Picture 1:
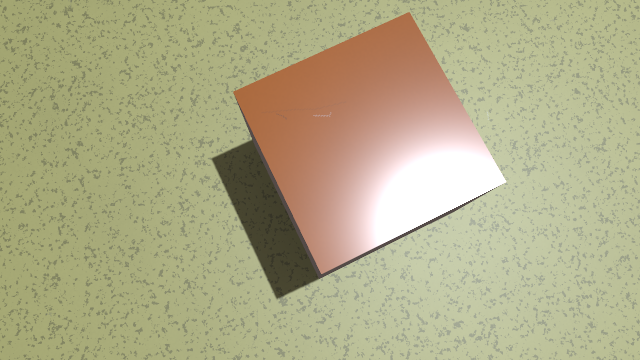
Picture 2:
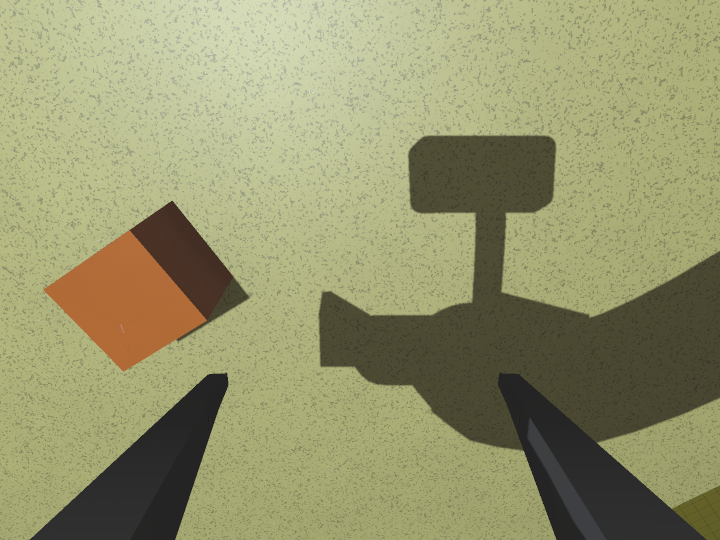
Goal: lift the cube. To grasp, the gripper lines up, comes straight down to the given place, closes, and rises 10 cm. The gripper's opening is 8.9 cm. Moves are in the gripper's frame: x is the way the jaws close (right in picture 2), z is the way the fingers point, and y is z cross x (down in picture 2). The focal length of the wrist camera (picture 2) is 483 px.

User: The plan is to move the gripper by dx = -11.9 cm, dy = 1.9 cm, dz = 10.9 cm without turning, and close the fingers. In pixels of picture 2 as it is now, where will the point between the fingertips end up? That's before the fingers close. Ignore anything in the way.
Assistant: [144, 291]

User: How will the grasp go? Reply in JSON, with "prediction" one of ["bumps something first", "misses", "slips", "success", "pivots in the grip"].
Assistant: {"prediction": "success"}

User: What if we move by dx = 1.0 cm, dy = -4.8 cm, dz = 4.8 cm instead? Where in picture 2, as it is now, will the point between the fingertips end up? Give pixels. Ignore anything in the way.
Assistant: [390, 200]

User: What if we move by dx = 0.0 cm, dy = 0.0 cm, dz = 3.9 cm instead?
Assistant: [362, 322]
